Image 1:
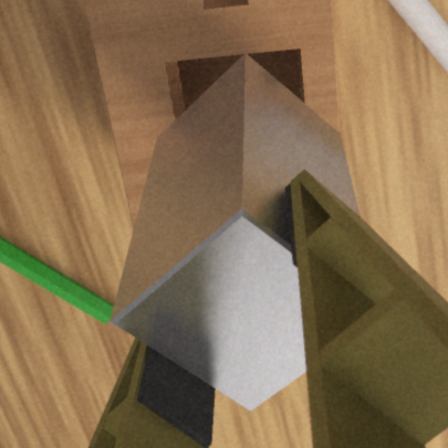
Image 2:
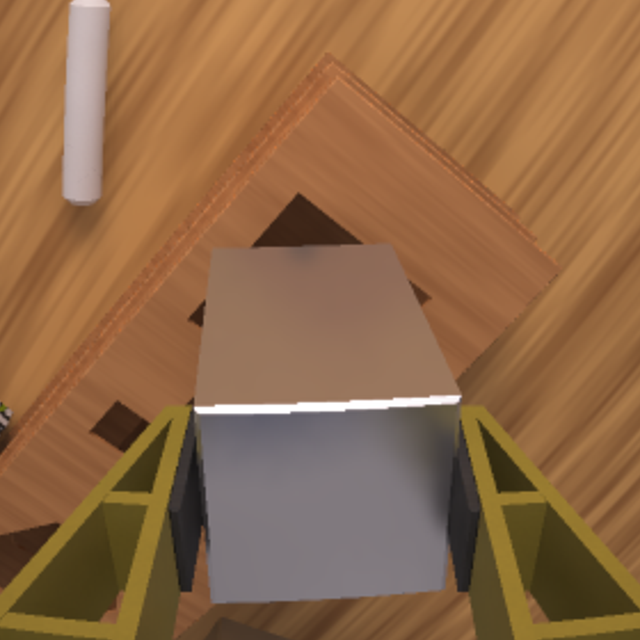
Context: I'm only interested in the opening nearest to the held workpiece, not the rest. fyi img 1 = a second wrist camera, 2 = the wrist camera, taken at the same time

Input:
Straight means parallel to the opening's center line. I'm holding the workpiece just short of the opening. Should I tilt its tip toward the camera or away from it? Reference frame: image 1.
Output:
Away from the camera.
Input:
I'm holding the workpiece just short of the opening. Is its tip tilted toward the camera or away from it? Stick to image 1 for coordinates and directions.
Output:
Toward the camera.
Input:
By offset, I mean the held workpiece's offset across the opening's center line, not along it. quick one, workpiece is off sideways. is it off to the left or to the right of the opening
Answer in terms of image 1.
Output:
to the right
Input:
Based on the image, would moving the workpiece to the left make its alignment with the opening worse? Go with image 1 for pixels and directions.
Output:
No
